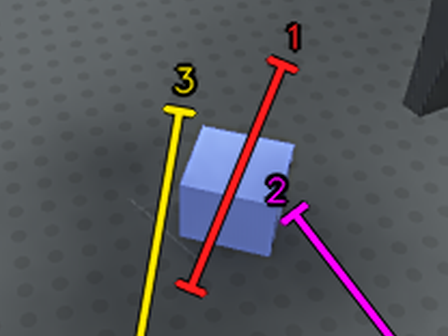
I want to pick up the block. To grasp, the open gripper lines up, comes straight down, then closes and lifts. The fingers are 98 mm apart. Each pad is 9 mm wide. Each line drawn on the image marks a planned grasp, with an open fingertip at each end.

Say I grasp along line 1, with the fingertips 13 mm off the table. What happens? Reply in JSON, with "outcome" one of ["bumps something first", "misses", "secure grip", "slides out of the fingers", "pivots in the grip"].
{"outcome": "secure grip"}
